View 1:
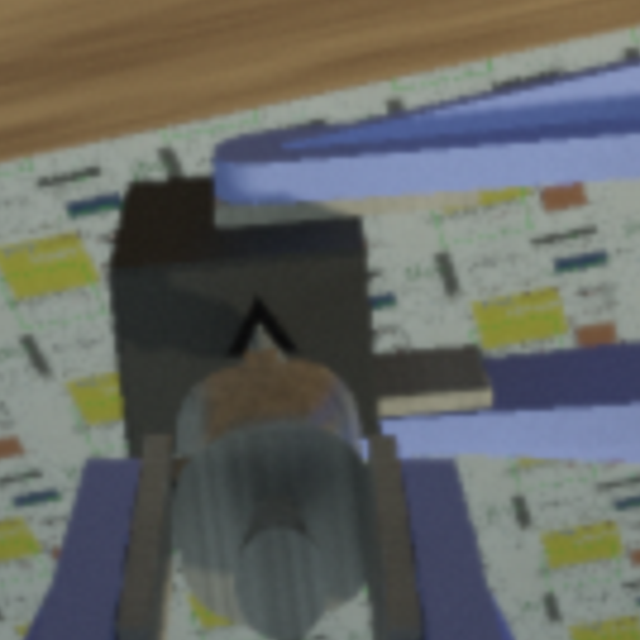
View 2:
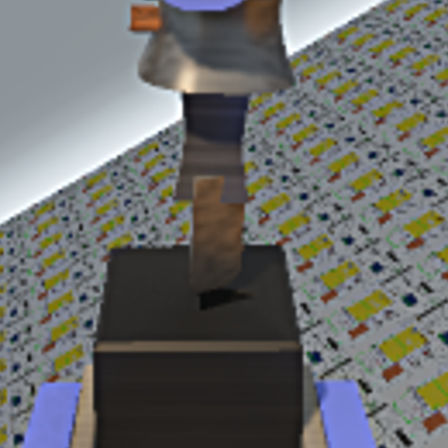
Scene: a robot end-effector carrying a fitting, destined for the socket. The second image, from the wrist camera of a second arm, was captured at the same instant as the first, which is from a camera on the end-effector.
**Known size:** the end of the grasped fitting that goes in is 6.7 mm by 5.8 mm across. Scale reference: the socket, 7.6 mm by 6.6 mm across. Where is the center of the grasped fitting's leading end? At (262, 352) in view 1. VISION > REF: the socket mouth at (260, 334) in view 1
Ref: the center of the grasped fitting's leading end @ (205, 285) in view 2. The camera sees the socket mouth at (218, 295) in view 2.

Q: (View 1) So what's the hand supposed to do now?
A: Swing the fitting's tail end 3° away from the camera, pivoting on its tip. Move the fitting 1.4 mm toward the camera. Then push it straight in.
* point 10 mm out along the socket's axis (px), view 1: (260, 374)
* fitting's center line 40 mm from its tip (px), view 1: (276, 526)
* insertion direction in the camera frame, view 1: [-0.03, -0.20, 0.98]
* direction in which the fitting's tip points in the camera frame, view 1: [-0.06, -0.15, 0.99]
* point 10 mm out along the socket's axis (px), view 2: (218, 211)
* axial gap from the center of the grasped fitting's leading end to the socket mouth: 1.3 mm
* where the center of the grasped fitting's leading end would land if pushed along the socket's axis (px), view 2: (205, 295)
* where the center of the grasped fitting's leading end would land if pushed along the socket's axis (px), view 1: (262, 347)
